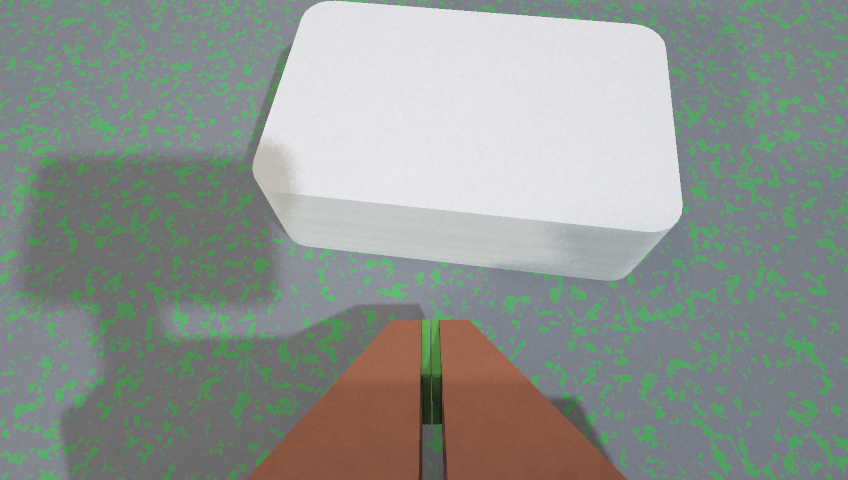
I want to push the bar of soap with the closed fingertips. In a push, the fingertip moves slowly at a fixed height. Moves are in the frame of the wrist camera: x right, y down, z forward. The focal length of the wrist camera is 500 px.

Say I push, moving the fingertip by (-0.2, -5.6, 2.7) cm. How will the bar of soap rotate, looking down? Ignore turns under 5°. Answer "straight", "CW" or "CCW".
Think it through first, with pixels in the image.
The push goes from (430, 342) to (423, 106).
In the image, it goes mostly up.
The center of mass is at (467, 136).
The push's line passes left of the center of mass.
Pushing up, left of the center of mass, turns it clockwise.
Answer: CW
